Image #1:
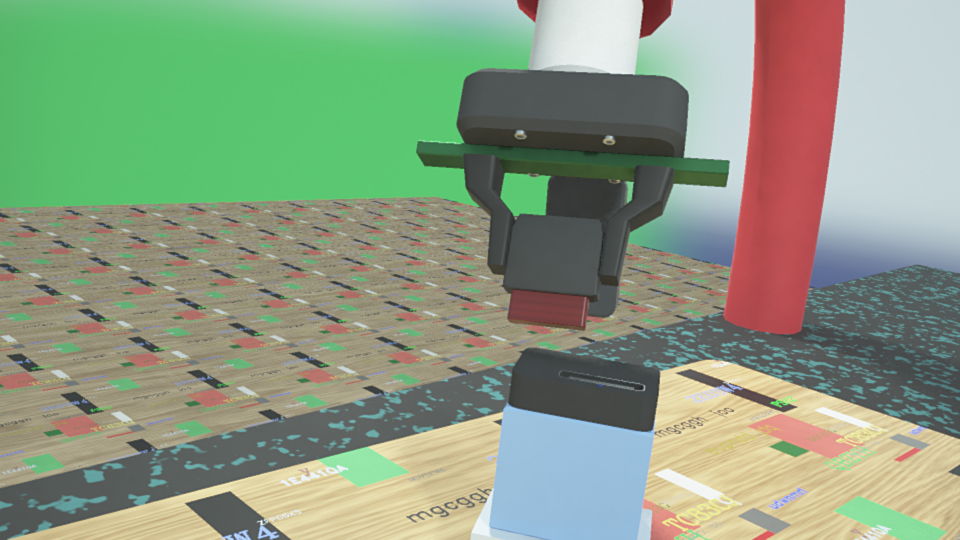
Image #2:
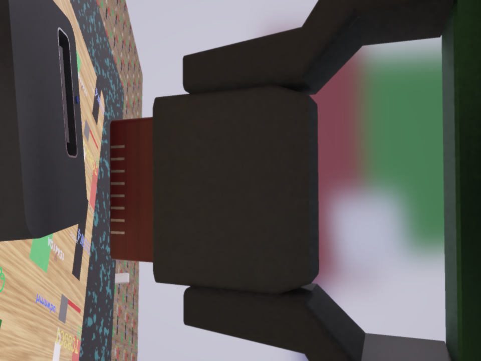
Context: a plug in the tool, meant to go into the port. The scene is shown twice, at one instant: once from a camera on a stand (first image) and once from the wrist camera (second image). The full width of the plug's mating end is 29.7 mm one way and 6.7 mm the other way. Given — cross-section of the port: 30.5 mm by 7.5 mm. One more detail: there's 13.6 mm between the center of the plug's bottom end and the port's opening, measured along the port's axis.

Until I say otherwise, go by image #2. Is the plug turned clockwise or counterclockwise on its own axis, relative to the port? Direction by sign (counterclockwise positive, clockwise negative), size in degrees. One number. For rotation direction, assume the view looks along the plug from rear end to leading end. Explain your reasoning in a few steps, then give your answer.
Across its leading end, its midline runs from (119,121) to (119,257)
Matched to the port, that would run from (117,121) to (121,257)
So it's rolled about 2° clockwise
Final answer: -2

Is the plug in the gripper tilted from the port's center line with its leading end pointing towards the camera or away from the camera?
Away

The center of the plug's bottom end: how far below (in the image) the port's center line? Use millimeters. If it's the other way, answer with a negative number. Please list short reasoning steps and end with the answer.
Leading end at (119,189), port at (67,94)
Gap along the axis ≈ 13.6 mm
Pushed straight in, it lands at (54,194)
Its miss has a component of 98.3 px down in the image
Scale that way ≈ 4.36 px/mm
Offset = 98.3 / 4.36 = 22.5 mm
Final answer: 22.5

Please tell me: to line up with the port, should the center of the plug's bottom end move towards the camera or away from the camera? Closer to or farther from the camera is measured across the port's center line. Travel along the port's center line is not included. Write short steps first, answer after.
Image #2: leading end at (119,189), port at (67,94)
Image #1: leading end at (546,324), port at (601,380)
Let g be the gap along the axis, d the offset away from image #2's camera, and s the offset downward in image #2
s ≈ 22.5 mm
In image #2 it looks 7.6 mm out along the axis: 0.95 g + 0.3 d - 0.03 s = 7.6
In image #1 it looks 17.4 mm out along the axis: 0.95 g - 0.31 d - 0.02 s = 17.4
Solving: g = 13.7 mm, d = -15.7 mm
Final answer: Away
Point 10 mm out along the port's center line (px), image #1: (605,354)
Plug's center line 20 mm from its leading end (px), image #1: (553,274)
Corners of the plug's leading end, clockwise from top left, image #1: (506,318), (584,327), (585,331), (509,322)
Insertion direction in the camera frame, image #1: [-0.11, 0.97, 0.21]
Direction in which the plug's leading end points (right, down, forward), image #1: [-0.15, 0.95, -0.27]
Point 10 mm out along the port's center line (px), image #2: (109,92)
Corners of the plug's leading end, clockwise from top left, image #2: (109,119), (129,123), (129,255), (109,260)
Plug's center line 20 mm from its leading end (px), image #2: (201,189)
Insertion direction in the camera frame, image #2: [-0.99, 0.07, -0.10]
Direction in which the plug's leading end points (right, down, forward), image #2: [-0.93, 0.01, 0.36]
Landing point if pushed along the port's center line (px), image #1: (541,359)

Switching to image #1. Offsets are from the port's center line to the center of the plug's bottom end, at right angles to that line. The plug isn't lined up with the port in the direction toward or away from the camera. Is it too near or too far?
Too far

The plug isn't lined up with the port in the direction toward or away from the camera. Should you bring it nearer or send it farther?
Nearer

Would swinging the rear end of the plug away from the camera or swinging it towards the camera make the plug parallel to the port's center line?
Towards

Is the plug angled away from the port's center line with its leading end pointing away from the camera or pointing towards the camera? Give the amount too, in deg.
28 deg towards
